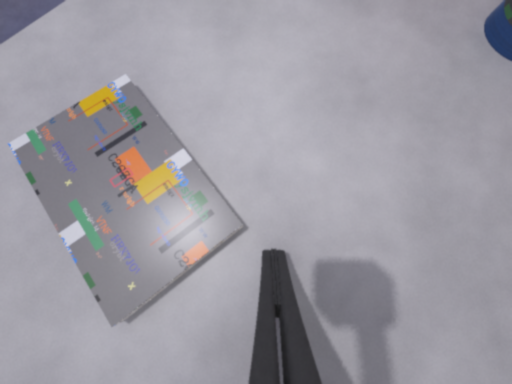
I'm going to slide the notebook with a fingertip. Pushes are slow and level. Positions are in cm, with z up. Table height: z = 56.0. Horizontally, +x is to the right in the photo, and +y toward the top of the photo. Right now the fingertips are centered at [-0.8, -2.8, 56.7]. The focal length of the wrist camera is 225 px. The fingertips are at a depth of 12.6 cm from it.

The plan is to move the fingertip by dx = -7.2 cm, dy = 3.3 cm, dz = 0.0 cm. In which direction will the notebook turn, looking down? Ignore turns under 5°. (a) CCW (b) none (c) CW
b

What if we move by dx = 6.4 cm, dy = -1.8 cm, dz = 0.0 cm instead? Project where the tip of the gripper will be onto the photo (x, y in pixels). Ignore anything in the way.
[392, 290]

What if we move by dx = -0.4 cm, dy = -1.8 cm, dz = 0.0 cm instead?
[266, 290]
